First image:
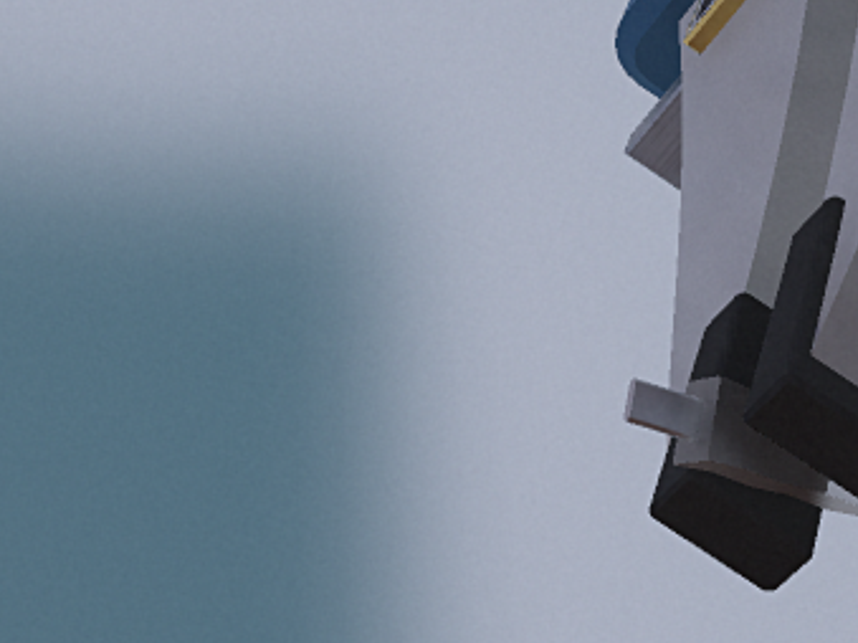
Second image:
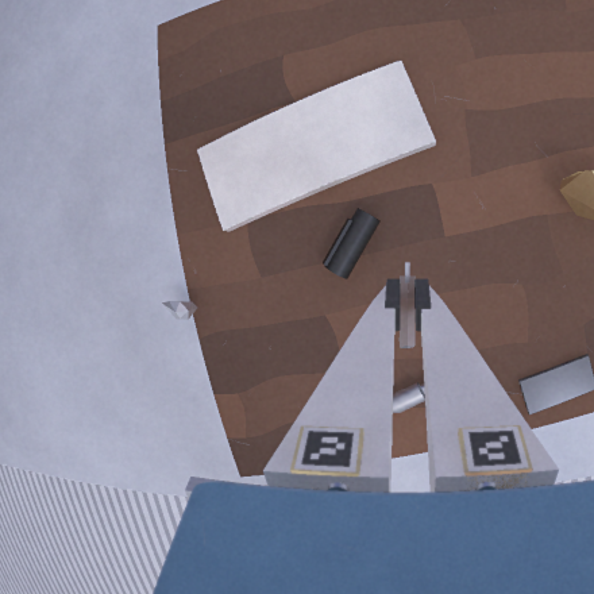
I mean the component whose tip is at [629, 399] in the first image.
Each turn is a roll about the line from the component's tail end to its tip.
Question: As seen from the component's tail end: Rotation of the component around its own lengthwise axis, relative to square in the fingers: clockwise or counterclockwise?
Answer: counterclockwise
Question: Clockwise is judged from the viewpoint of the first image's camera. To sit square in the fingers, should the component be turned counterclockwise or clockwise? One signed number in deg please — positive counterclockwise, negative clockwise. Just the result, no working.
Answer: 31.7
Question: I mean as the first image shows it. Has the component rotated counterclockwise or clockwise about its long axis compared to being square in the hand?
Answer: clockwise
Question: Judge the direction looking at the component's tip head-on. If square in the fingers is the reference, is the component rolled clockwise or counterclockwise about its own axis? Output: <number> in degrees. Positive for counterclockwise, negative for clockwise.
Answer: -31.7
